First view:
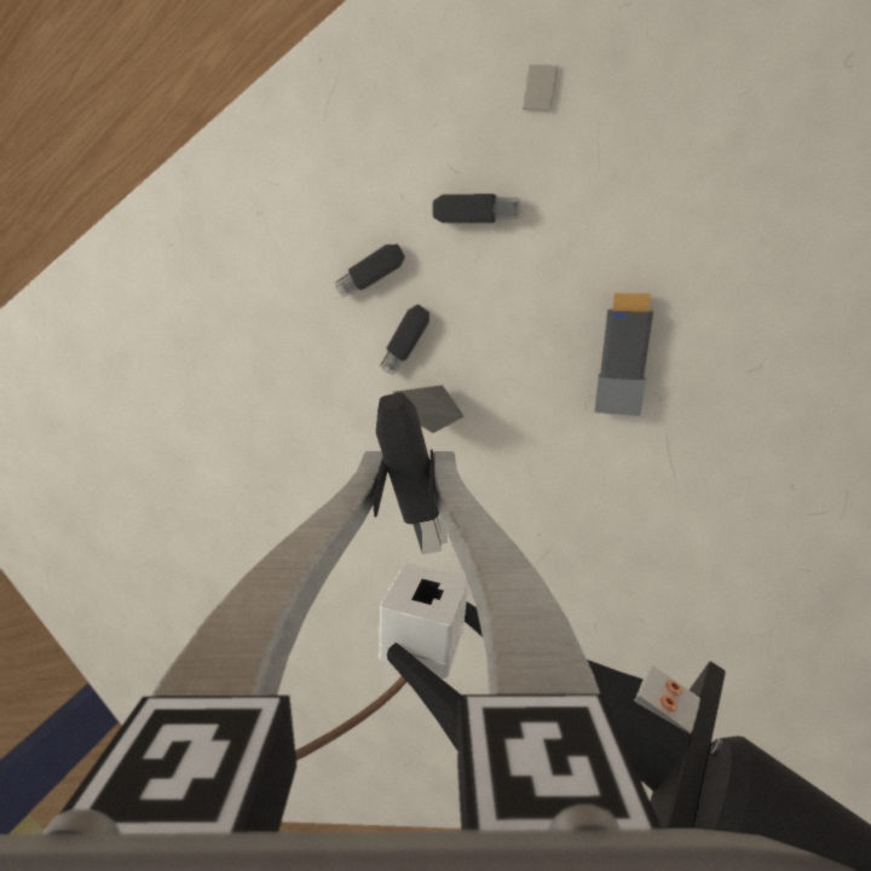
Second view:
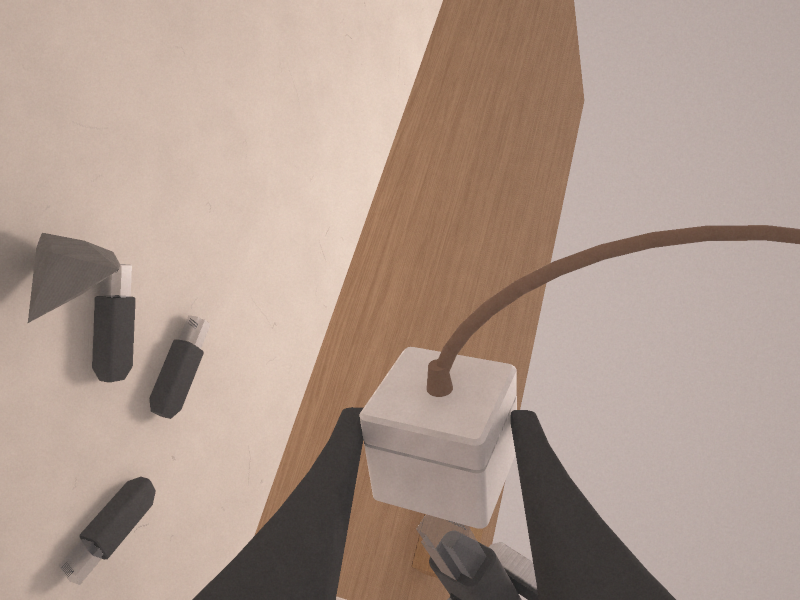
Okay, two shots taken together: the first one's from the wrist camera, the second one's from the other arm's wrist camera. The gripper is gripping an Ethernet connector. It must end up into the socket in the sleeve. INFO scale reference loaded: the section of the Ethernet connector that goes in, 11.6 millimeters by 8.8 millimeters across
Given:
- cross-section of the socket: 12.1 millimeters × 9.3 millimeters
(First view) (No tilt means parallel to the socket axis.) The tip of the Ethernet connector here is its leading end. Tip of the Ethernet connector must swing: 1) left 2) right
1

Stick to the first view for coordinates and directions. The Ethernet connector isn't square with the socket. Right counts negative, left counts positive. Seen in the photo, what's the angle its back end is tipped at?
15.5°

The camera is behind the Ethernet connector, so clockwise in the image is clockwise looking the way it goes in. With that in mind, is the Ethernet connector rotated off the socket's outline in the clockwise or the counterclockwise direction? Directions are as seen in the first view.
It's rotated off in the counterclockwise direction.

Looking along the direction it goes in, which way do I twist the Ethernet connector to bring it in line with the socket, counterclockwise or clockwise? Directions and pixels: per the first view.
Twist it 17.2° clockwise.

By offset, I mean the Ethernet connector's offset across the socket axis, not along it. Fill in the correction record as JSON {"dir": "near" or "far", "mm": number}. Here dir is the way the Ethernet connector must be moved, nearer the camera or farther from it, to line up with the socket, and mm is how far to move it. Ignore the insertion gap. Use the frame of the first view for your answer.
{"dir": "near", "mm": 2.5}

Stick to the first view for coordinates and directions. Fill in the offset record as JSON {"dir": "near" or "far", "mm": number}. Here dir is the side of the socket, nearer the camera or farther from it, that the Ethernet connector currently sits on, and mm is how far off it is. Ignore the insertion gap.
{"dir": "far", "mm": 2.5}

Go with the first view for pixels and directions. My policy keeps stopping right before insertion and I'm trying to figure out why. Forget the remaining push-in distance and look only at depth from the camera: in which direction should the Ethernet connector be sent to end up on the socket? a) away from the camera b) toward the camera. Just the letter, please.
b

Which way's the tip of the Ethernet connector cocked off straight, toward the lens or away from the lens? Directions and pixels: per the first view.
Away

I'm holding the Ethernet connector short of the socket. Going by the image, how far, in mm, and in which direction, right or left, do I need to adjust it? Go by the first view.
0.7 mm, left
